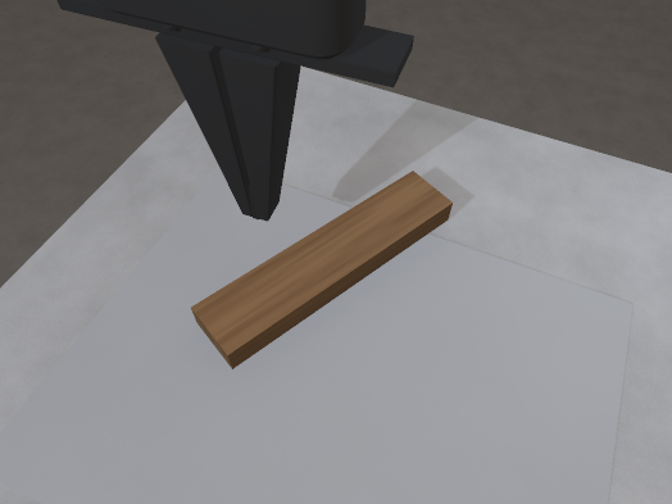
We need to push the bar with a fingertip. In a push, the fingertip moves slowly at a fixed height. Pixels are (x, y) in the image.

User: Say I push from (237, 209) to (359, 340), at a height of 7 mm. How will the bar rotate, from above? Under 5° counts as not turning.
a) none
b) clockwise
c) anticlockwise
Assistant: c
